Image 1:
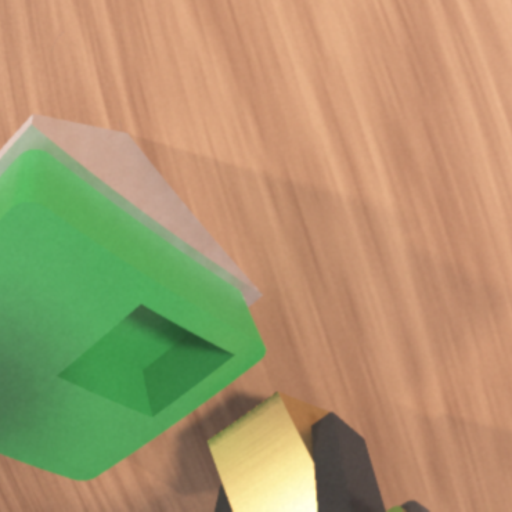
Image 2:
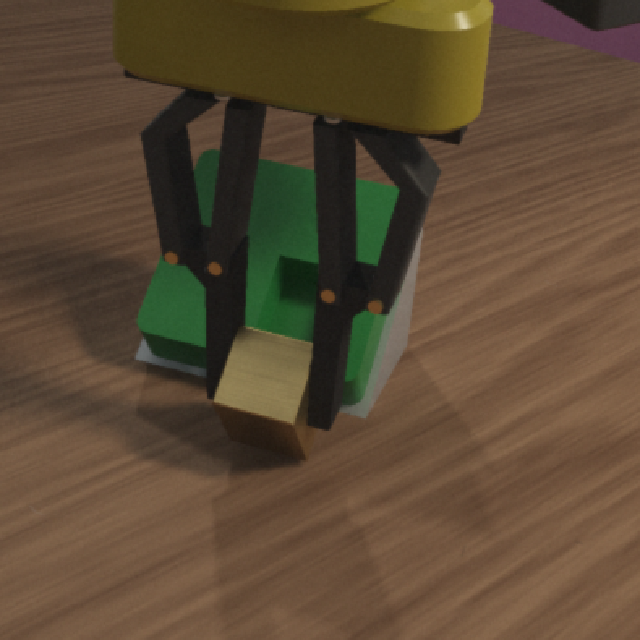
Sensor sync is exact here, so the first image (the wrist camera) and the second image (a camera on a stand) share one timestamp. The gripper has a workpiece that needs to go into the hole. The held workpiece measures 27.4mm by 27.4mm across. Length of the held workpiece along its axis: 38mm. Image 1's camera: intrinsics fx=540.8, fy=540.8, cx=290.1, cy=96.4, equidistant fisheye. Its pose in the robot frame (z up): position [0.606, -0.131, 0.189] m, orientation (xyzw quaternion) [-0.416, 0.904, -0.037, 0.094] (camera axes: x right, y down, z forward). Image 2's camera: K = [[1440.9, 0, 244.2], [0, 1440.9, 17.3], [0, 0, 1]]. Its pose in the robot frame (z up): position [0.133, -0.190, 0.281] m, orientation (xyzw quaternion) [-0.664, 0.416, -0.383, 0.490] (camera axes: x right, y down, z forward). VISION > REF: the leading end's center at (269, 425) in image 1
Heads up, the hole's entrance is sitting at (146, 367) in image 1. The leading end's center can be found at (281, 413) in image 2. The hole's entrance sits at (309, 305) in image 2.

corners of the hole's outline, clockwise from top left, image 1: (56, 375), (141, 303), (235, 355), (152, 417)
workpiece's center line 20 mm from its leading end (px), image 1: (295, 480)
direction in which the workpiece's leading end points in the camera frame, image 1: [-0.37, -0.40, 0.84]
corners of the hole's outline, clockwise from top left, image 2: (279, 255), (366, 274), (341, 358), (252, 336)
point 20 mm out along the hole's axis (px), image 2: (303, 280)
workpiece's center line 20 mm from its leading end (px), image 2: (272, 392)
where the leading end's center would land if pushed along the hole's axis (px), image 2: (283, 420)
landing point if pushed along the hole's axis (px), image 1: (262, 407)
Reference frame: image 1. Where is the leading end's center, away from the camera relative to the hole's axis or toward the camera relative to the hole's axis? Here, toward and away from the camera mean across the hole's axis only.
away
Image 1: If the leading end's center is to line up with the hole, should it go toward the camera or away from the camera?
toward
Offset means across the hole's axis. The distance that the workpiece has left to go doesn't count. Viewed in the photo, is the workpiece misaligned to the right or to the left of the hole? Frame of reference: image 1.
Right
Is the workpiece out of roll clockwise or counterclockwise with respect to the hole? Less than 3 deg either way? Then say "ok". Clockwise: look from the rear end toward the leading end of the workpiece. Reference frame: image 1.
ok
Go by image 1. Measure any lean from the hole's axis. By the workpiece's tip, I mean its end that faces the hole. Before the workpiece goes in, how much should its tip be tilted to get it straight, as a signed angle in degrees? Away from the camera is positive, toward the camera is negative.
+1.9°
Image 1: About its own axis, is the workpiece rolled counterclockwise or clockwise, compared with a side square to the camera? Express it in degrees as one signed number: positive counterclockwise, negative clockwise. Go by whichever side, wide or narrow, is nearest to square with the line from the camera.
+27.7
